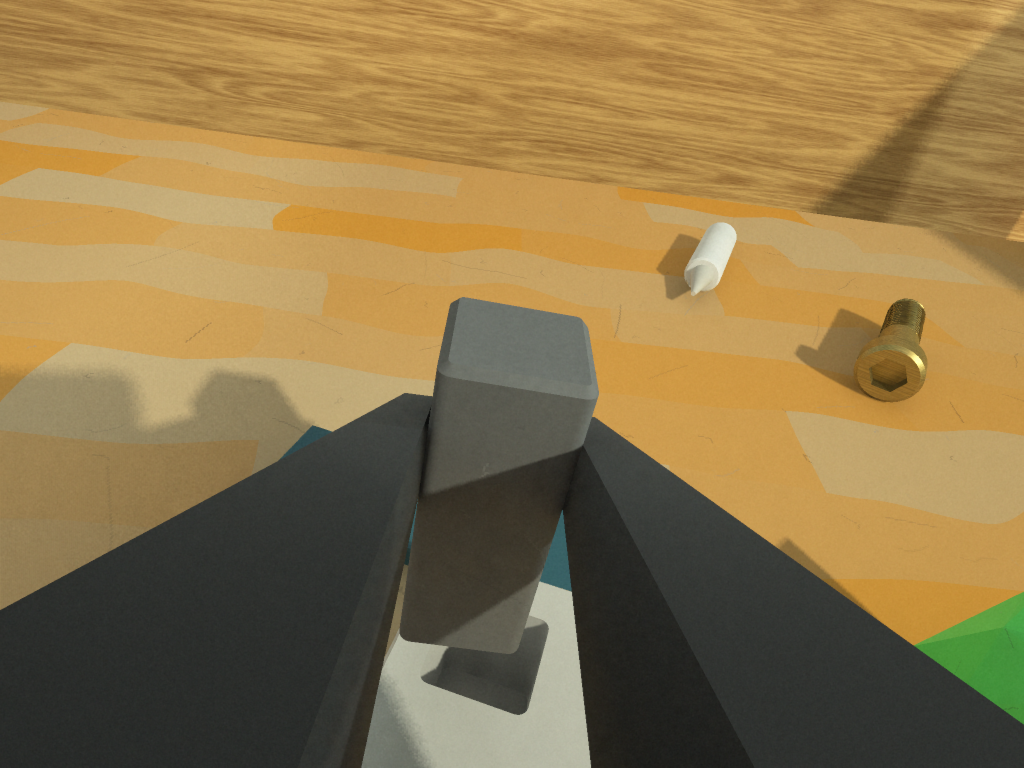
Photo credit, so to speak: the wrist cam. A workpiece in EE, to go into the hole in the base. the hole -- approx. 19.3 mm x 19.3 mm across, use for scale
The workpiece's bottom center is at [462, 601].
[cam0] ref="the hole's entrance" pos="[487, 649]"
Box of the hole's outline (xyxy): [416, 590, 550, 718]
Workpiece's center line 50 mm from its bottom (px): [518, 351]
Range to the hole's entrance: 12.5 cm
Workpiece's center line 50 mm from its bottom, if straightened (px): [502, 351]
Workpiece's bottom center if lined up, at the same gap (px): [496, 608]
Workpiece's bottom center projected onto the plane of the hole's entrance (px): [455, 642]
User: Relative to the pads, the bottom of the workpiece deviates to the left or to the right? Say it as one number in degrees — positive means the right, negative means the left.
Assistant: -2
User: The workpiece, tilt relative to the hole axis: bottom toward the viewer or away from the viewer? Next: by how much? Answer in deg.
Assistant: Toward, 1 degree
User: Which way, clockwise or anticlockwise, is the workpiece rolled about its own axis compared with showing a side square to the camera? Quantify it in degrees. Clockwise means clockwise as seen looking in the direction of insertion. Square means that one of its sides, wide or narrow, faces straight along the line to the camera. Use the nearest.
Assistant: Anticlockwise, 6 degrees
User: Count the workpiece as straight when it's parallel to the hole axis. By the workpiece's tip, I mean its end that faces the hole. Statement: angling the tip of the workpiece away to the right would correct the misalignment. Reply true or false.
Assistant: true
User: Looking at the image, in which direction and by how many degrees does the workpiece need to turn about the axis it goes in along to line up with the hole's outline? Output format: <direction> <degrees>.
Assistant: clockwise 14
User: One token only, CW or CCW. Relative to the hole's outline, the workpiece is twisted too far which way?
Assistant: CCW
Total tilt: 2 degrees
